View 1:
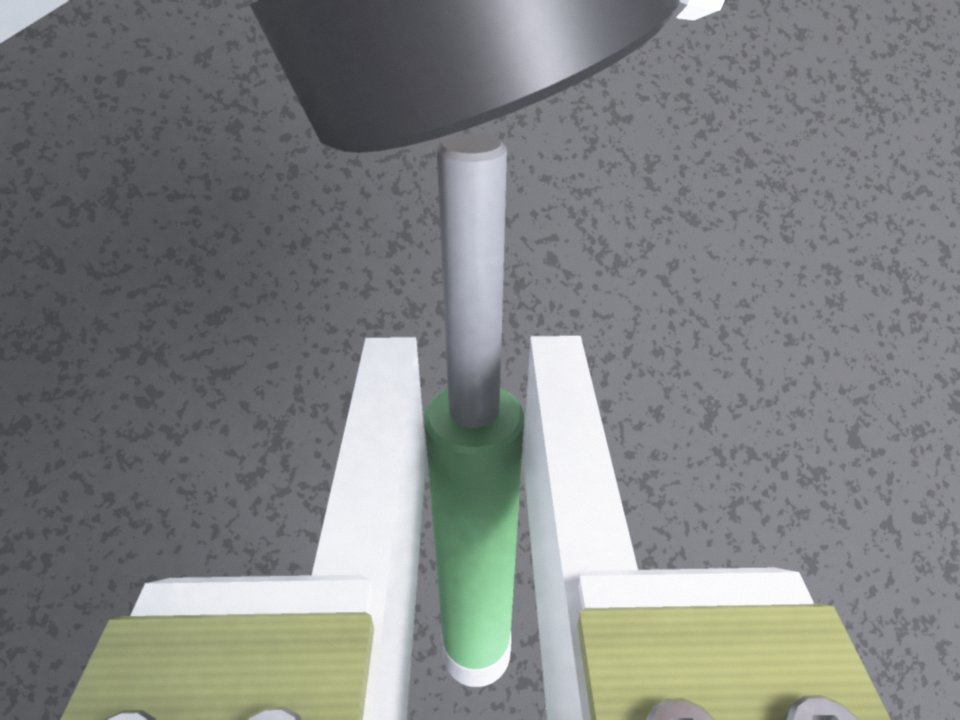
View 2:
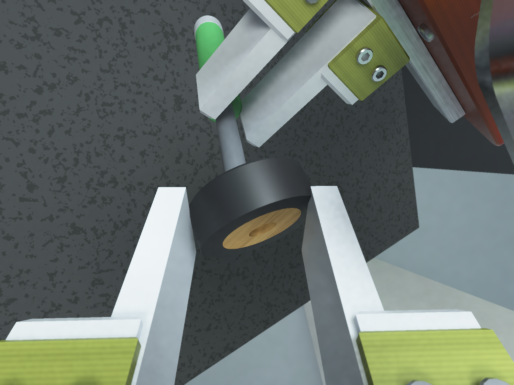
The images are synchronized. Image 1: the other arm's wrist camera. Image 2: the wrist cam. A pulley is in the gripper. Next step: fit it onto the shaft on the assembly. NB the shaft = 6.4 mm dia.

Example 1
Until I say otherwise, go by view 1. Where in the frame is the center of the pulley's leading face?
(491, 71)
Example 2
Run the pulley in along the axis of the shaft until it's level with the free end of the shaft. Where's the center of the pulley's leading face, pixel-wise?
(490, 156)
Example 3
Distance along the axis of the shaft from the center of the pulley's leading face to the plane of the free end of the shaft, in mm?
6.8 mm
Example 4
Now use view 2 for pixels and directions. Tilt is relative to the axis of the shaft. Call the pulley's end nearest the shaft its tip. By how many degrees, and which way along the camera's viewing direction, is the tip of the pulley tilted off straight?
17° toward the camera
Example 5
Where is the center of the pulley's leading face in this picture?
(246, 192)
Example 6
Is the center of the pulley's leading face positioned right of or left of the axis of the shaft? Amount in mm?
Right, 1.6 mm
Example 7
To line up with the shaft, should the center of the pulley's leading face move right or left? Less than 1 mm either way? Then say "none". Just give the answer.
Left
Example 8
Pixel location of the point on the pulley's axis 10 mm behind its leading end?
(262, 228)
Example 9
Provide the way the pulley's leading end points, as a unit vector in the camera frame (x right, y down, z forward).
[-0.39, -0.83, 0.39]
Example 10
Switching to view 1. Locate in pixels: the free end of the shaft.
(471, 142)
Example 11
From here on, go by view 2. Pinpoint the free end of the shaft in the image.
(237, 182)
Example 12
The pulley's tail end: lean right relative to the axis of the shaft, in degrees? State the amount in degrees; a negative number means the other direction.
11
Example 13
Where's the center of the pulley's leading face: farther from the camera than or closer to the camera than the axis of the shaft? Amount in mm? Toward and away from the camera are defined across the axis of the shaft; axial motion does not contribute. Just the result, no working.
Closer, 3.4 mm
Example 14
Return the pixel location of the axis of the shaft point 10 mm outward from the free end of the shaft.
(243, 212)
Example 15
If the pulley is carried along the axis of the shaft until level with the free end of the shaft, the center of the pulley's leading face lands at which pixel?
(241, 172)
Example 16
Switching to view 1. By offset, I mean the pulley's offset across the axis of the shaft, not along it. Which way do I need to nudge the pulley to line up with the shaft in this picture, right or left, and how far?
Left, 1.6 mm
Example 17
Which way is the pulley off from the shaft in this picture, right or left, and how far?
Right, 1.6 mm
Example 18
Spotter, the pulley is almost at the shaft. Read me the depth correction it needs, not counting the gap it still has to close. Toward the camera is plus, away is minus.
-3.4 mm
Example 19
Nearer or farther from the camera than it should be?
nearer
